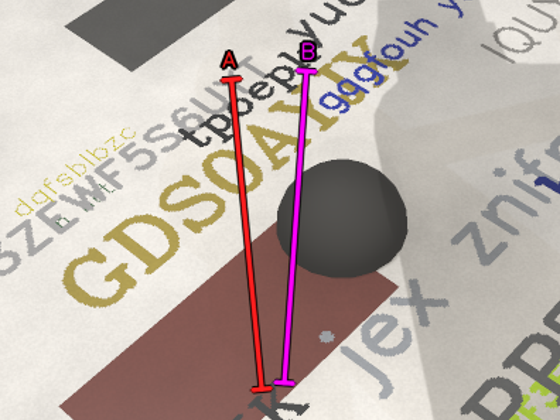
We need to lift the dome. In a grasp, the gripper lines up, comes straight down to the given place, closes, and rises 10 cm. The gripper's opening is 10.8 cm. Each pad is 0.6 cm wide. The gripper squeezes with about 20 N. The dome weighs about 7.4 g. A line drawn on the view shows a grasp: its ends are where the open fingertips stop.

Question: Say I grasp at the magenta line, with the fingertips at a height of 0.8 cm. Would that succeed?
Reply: No
